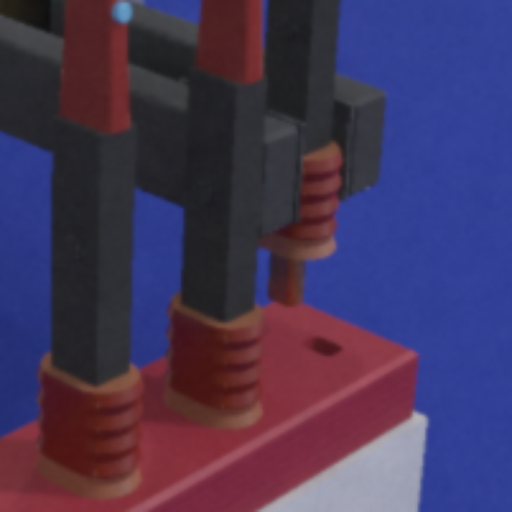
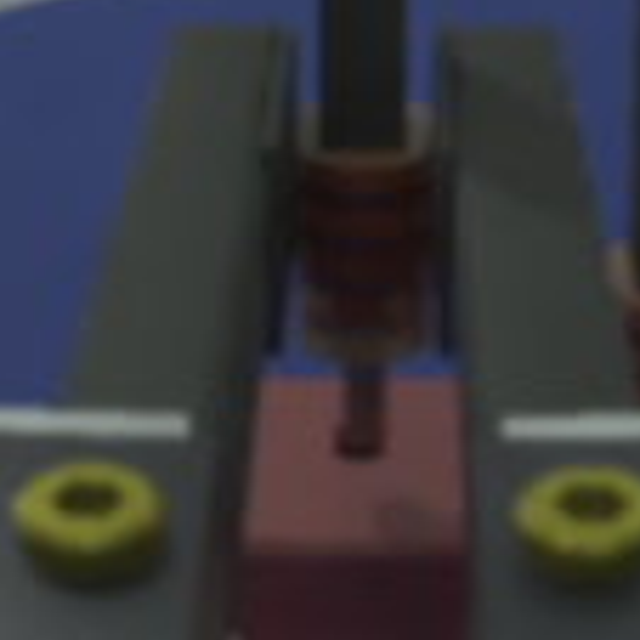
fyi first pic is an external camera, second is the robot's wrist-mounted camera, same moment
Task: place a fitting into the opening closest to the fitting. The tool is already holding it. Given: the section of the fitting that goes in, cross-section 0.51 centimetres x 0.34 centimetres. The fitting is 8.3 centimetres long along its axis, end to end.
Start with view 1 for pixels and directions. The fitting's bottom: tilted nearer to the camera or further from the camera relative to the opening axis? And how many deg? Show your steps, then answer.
Bottom at (285, 299)
30 mm back along its center line: (297, 108)
If it were straight, that would be at (297, 108)
The difference has a component of 0.0 px nearer to the camera
At about 2.67 px/mm, that's 0.0 / 2.67 = 0.0 mm
Its rear end leans asin(0.0 / 30) = 0° that way
Final answer: 0°
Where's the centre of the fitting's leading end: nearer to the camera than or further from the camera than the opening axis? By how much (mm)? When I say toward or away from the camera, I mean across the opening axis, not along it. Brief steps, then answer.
View 1: bottom at (285, 299), opening at (322, 346)
View 2: bottom at (366, 430), opening at (359, 441)
Let g be the gap along the axis, d the offset away from view 1's camera, and s the offset to the right in view 1
s ≈ -5.9 mm
In view 1 it looks 6.4 mm out along the axis: 0.88 g + 0.47 d + 0.01 s = 6.4
In view 2 it looks 0.5 mm across the axis (right is positive): -0.81 d - 0.59 s = 0.5
Solving: g = 5.4 mm, d = 3.7 mm
Final answer: Further, 3.7 mm
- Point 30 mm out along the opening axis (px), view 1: (336, 157)
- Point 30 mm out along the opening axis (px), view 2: (355, 95)
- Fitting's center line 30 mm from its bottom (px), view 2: (363, 61)
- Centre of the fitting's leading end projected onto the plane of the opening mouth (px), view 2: (366, 488)
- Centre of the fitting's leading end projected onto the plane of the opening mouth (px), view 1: (283, 331)
